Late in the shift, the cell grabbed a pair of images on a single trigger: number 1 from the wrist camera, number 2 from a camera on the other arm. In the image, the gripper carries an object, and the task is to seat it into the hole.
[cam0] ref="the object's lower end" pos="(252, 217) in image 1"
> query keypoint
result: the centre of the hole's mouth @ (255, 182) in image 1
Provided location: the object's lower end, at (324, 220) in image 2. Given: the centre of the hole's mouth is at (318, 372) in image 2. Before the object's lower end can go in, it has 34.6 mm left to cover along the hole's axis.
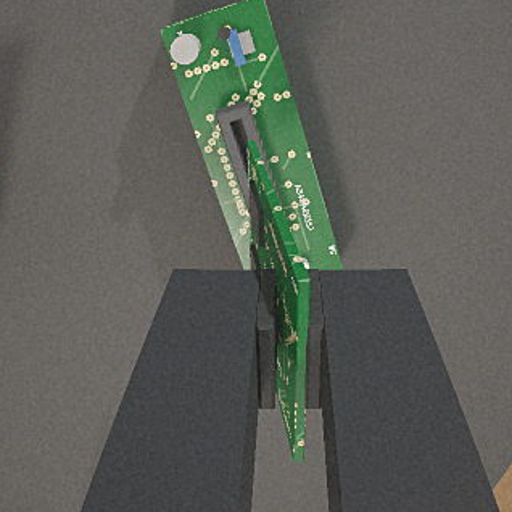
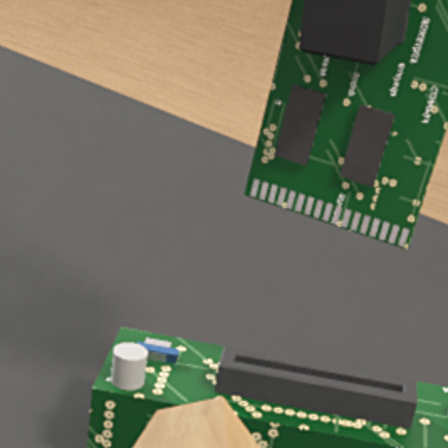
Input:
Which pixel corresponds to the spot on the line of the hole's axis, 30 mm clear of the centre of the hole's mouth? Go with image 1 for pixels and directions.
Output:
(258, 228)
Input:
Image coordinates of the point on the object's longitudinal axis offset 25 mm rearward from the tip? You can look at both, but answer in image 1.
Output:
(270, 279)
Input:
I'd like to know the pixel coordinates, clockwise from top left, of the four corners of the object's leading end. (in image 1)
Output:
(247, 140), (254, 139), (257, 284), (250, 285)
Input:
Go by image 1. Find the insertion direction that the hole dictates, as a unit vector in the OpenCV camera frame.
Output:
[-0.08, -0.34, 0.94]
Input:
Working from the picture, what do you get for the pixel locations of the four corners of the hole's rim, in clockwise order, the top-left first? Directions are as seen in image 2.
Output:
(235, 353), (403, 384), (403, 391), (234, 360)
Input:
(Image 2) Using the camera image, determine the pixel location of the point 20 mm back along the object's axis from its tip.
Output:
(351, 123)
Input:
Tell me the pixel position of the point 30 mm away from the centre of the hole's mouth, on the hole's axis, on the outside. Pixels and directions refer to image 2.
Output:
(345, 246)
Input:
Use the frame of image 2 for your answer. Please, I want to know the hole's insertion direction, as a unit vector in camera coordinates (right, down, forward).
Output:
[-0.09, 0.84, 0.54]
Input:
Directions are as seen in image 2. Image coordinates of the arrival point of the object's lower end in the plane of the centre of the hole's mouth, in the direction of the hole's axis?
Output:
(294, 367)
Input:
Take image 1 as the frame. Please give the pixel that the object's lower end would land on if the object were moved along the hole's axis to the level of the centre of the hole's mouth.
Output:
(250, 165)
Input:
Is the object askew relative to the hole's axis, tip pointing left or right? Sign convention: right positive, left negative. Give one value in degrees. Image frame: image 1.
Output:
-6
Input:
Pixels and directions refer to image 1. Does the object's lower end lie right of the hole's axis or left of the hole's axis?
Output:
Left
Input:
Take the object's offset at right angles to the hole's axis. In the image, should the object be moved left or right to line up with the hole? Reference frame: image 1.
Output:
Right
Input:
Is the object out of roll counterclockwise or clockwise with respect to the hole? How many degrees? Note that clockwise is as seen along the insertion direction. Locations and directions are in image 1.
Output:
16 degrees clockwise
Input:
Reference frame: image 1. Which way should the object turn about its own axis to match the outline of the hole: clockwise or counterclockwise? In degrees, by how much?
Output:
16 degrees counterclockwise
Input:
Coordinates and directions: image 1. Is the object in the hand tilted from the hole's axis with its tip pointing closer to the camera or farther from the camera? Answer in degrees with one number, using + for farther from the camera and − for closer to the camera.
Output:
-3
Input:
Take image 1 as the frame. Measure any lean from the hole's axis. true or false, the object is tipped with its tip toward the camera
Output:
true
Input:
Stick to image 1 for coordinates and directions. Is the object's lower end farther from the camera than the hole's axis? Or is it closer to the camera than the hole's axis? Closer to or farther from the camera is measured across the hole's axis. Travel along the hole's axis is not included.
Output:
Closer
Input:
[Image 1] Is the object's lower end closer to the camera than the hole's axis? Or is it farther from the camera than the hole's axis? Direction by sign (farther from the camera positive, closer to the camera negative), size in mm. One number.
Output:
-5.0
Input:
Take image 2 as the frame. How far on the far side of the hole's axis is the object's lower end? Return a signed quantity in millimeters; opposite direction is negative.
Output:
0.0
